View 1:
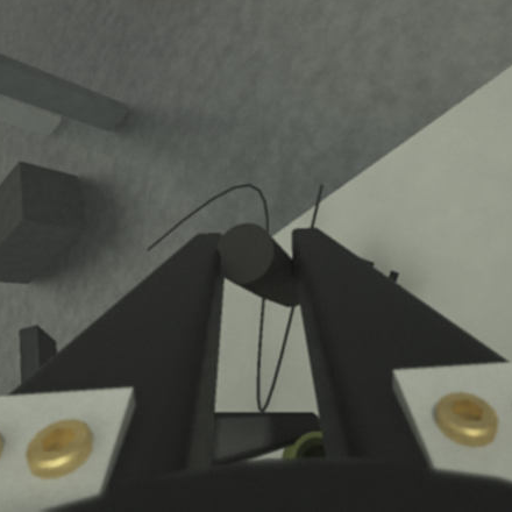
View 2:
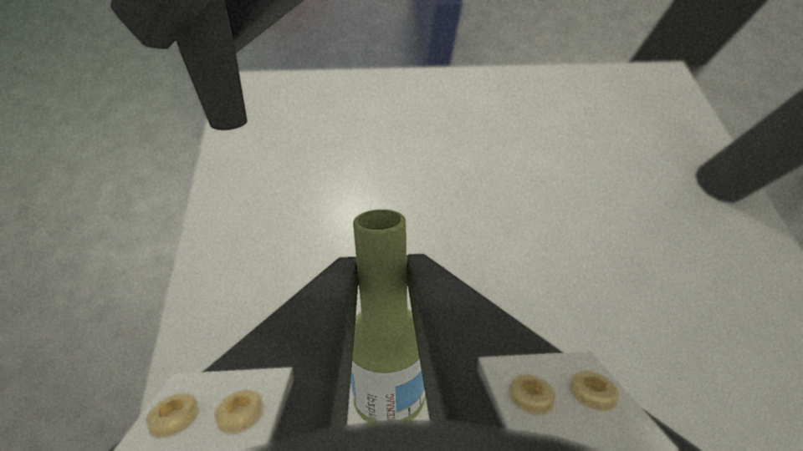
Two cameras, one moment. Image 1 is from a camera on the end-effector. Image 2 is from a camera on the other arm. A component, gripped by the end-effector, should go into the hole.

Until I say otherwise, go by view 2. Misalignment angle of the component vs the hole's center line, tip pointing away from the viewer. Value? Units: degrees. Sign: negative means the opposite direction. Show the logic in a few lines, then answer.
If it were straight, the component would be seen about 81° from end-on
It's seen about 67° from end-on
Its back end leans 81 - 67 = 14° toward the viewer, so its tip points away from the viewer
Answer: 14
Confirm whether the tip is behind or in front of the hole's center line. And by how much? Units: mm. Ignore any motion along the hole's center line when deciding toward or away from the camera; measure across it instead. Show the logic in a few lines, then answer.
Tip at [228, 122], hole at [379, 219]
Gap along the axis ≈ 28.2 mm
Pushed straight in, it lands at [251, 216]
Its miss has a component of 21.0 px away from the viewer
Scale that way ≈ 1.4 px/mm
Offset = 21.0 / 1.4 = 15.0 mm
Answer: behind, 15.0 mm
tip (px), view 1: [291, 289]
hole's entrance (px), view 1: [317, 462]
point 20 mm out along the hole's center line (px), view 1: [315, 459]
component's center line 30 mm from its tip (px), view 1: [252, 259]
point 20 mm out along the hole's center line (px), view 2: [375, 152]
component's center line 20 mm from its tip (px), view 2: [205, 42]
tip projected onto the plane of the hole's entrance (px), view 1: [297, 319]
